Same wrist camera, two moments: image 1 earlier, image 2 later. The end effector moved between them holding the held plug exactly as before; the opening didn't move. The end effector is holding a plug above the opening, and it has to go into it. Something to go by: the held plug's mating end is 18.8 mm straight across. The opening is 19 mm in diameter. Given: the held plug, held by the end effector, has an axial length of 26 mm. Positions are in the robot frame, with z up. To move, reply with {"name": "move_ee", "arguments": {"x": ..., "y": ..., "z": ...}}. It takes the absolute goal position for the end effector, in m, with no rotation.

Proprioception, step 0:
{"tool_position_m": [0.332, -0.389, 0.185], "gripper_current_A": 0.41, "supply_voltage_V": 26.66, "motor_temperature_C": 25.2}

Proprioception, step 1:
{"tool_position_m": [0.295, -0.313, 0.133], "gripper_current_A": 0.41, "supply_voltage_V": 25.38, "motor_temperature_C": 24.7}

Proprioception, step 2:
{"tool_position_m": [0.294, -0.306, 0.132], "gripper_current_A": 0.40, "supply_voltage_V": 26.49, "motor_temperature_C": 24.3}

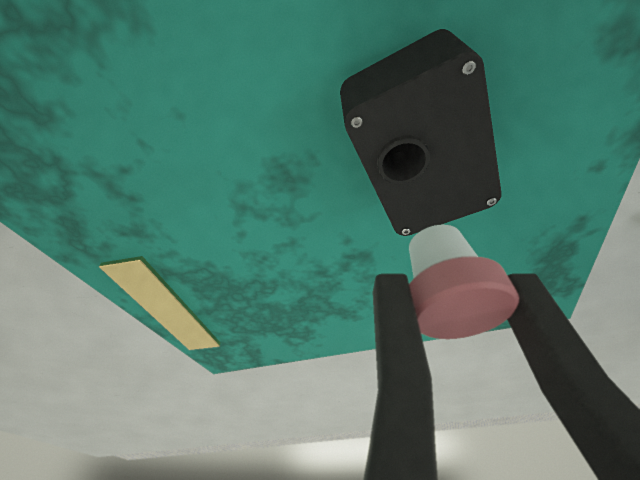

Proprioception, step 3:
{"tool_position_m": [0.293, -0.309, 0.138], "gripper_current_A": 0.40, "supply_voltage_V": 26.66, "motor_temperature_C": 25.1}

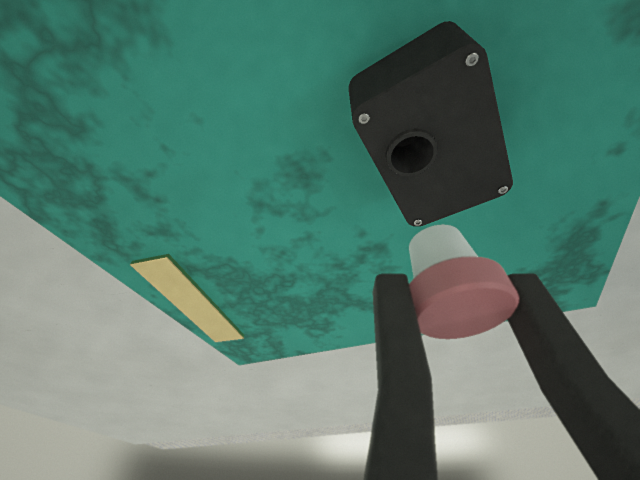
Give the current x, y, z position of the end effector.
[0.293, -0.309, 0.138]

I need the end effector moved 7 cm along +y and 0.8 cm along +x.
{"name": "move_ee", "arguments": {"x": 0.301, "y": -0.239, "z": 0.138}}

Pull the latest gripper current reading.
0.40 A
